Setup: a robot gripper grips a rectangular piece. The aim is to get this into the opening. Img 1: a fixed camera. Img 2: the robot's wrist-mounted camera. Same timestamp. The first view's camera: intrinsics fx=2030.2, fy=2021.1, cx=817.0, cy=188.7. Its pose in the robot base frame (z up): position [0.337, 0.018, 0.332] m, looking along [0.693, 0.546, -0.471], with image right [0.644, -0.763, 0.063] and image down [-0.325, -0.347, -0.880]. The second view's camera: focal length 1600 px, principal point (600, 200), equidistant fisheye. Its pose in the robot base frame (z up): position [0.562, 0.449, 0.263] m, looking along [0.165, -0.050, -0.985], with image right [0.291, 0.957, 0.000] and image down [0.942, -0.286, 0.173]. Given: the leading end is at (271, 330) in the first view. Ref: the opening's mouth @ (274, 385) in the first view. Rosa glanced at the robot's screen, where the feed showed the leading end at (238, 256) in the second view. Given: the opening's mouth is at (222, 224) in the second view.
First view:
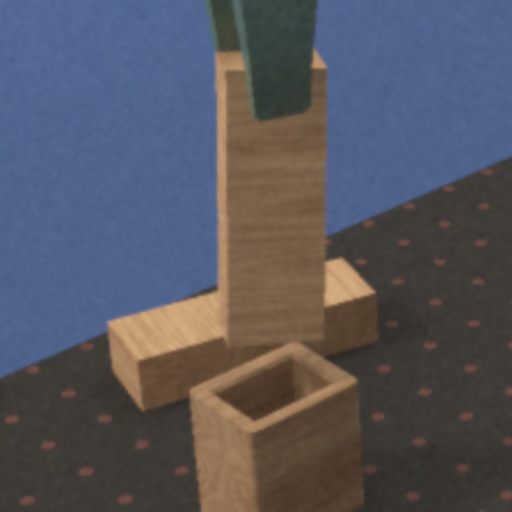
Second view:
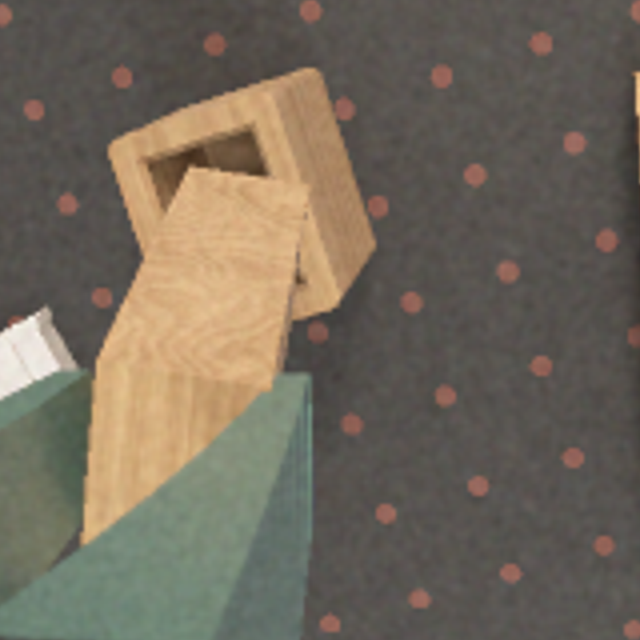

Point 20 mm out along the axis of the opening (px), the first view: (268, 318)
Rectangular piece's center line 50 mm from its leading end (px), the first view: (271, 142)
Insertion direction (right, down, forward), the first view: [-0.06, 0.88, 0.47]
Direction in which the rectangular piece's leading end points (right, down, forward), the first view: [-0.09, 0.94, 0.32]
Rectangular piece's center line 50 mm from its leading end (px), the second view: (196, 399)
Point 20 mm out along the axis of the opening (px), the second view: (188, 252)
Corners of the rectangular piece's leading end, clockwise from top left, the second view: (189, 166), (310, 185), (287, 344), (170, 326)
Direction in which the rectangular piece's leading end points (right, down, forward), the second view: [-0.12, -0.28, 0.95]
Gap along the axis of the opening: 13.0 mm
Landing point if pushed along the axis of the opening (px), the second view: (258, 238)
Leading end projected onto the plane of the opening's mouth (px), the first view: (274, 373)
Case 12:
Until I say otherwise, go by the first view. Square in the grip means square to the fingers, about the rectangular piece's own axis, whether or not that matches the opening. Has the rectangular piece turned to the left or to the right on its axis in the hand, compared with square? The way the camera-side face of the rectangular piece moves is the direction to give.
Left
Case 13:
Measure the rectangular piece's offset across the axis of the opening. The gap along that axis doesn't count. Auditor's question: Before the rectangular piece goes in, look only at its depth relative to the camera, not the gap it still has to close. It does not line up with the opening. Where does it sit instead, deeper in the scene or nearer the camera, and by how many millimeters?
Deeper in the scene, 5.6 mm
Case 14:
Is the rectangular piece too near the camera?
No
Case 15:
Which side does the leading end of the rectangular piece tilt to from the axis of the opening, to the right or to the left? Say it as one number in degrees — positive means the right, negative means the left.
-4
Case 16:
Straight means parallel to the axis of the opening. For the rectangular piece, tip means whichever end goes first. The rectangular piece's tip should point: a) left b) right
b
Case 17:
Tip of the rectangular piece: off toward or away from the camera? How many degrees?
Toward, 8°
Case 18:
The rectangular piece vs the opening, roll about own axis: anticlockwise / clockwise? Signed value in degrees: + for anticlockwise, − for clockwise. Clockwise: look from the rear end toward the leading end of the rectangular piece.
-28
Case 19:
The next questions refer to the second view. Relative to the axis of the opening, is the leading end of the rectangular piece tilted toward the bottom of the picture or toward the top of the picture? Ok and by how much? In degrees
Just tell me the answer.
Up, 6°
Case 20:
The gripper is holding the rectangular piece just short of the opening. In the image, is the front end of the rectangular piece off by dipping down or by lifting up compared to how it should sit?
up
